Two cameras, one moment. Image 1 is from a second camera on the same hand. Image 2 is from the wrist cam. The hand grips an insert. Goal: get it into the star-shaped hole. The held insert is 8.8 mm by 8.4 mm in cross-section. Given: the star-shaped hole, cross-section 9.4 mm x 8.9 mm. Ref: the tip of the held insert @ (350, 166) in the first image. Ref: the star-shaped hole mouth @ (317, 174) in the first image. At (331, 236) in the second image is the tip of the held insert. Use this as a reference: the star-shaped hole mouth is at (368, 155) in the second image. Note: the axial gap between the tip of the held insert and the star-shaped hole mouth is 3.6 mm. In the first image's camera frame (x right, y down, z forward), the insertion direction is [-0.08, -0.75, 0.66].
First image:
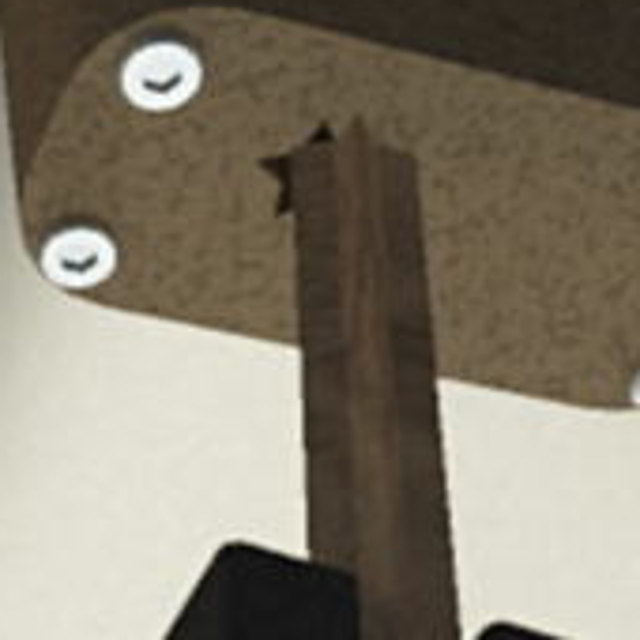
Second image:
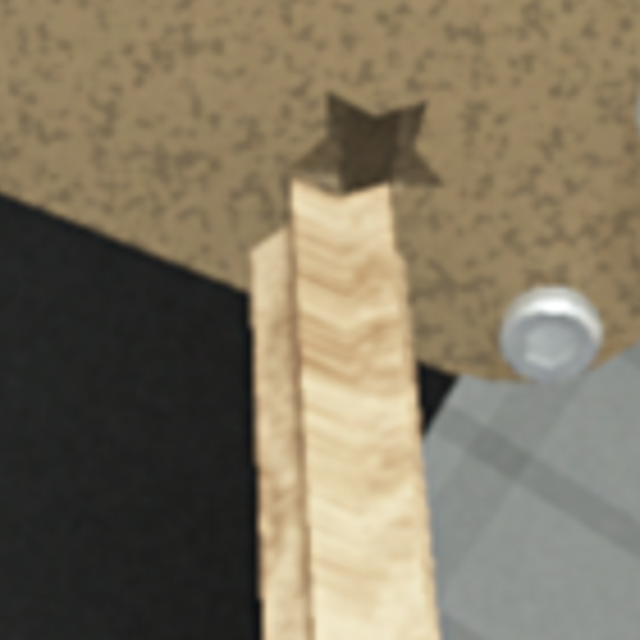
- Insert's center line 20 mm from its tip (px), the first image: (362, 350)
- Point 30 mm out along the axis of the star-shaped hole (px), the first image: (387, 468)
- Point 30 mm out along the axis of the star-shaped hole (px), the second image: (324, 468)
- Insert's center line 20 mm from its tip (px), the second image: (345, 459)
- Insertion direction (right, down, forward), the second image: [0.17, -0.68, 0.71]
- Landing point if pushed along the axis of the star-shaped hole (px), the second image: (336, 203)
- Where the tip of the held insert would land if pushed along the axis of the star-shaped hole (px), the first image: (342, 135)
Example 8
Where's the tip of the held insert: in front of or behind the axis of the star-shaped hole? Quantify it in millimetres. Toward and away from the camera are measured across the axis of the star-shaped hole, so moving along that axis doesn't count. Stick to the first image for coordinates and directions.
2.8 mm in front
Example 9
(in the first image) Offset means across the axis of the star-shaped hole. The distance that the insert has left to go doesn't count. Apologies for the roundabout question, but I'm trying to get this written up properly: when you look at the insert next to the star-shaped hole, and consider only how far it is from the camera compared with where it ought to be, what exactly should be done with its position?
Move it farther from the camera
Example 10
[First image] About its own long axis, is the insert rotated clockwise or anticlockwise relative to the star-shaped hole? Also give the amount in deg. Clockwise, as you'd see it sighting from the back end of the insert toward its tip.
1° clockwise
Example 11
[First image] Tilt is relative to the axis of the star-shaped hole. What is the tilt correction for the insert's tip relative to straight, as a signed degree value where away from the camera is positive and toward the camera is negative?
-4°
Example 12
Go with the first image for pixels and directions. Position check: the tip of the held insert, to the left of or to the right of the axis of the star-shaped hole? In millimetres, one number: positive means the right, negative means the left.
2.4
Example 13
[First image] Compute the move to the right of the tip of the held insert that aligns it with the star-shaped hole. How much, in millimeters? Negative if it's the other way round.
-2.4
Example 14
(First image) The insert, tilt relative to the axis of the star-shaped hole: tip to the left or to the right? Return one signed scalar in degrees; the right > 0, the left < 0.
6
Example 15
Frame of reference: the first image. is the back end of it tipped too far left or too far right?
left
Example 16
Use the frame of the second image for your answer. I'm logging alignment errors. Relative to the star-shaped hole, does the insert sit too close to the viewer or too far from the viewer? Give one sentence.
It sits too far from the viewer.
